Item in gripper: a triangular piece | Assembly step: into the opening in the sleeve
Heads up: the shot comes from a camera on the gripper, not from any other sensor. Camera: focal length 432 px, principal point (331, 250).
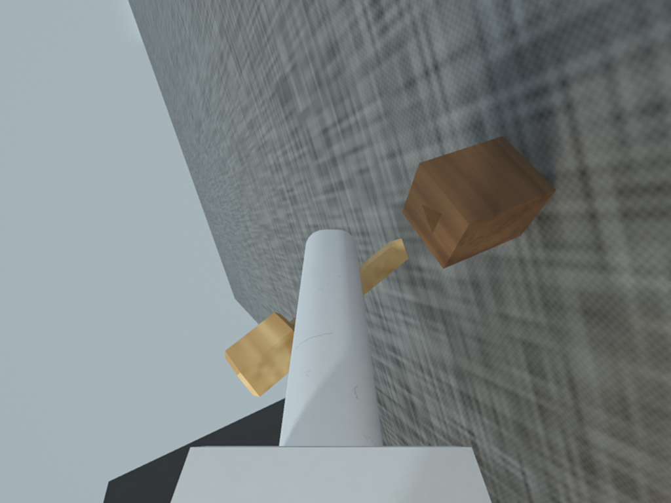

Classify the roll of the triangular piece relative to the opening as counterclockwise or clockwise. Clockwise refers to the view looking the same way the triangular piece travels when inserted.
counterclockwise
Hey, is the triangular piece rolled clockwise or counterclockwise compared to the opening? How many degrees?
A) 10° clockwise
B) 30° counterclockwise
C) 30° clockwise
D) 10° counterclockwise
B
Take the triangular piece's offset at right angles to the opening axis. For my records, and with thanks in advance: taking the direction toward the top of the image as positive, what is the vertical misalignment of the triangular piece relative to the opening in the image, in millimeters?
-4 mm
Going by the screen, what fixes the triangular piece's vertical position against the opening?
Bring it higher
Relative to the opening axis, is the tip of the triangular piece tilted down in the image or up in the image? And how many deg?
up, 16°
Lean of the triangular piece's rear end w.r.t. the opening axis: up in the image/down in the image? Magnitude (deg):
down, 16°
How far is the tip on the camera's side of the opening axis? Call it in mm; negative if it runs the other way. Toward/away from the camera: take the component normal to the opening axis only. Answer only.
-14
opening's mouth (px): (431, 217)
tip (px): (400, 245)
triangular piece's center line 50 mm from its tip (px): (256, 362)
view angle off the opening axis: 58°
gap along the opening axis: 4 mm
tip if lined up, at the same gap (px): (419, 222)
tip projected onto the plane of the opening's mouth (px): (412, 240)
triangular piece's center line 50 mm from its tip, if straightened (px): (229, 312)
